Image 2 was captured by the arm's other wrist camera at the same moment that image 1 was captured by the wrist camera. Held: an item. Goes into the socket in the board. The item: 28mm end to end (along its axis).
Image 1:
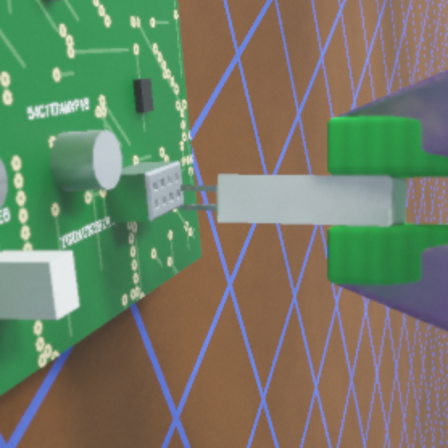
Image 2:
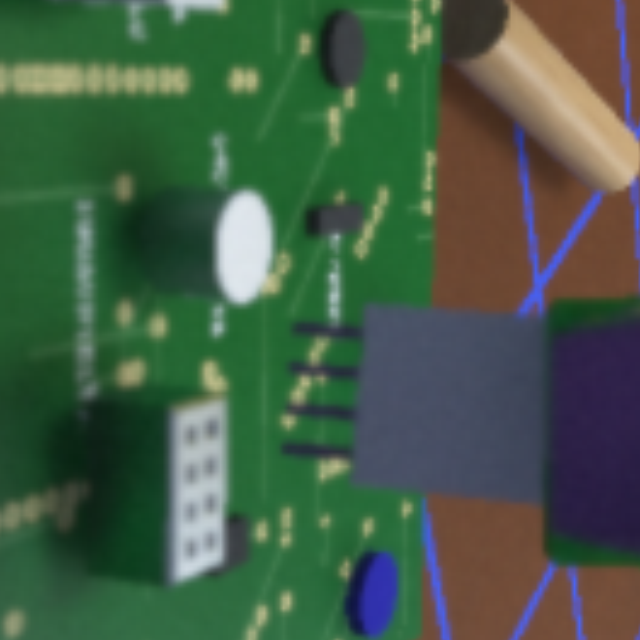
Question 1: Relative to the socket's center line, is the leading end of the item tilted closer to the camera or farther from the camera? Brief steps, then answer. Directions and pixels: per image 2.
If it were straight, the item would be seen about 63° from end-on
It's seen about 61° from end-on
Its back end leans 63 - 61 = 2° closer to the camera, so its leading end points farther from the camera
Answer: Farther

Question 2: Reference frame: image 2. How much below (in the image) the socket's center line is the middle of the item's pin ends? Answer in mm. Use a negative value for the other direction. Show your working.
Leading end at (299, 389), socket at (201, 489)
Gap along the axis ≈ 7.0 mm
Pushed straight in, it lands at (203, 377)
Its miss has a component of 110.7 px up in the image
Scale that way ≈ 15.31 px/mm
Offset = 110.7 / 15.31 = 7.2 mm
Answer: -7.2

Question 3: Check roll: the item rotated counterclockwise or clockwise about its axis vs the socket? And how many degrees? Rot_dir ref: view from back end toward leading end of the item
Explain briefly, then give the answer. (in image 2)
Across its leading end, its midline runs from (294, 454) to (305, 323)
Matched to the socket, that would run from (300, 453) to (299, 323)
So it's rolled about 11° clockwise
Answer: 11° clockwise

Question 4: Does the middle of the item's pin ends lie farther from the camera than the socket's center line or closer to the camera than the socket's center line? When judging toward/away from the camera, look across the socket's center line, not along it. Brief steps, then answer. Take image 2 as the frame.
Image 2: leading end at (299, 389), socket at (201, 489)
Image 1: leading end at (193, 197), socket at (167, 190)
Let g be the gap along the axis, d the offset away from image 2's camera, and s the offset downward in image 2
s ≈ -7.2 mm
In image 2 it looks 5.2 mm out along the axis: 0.87 g + 0.49 d + 0.02 s = 5.2
In image 1 it looks 1.1 mm across the axis (down is positive): -1.0 d + 0.07 s = 1.1
Solving: g = 7.0 mm, d = -1.6 mm
Answer: Closer
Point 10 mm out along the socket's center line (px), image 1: (232, 188)
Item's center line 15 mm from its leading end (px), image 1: (299, 199)
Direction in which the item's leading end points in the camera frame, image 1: [-0.97, -0.02, 0.24]
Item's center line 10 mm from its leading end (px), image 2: (441, 401)
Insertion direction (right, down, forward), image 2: [-0.95, -0.11, 0.30]
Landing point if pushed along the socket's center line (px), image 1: (145, 198)

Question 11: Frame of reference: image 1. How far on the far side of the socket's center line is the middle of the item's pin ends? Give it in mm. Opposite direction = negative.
-7.3

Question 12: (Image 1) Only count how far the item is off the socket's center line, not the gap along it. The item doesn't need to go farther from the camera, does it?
Yes, it does.
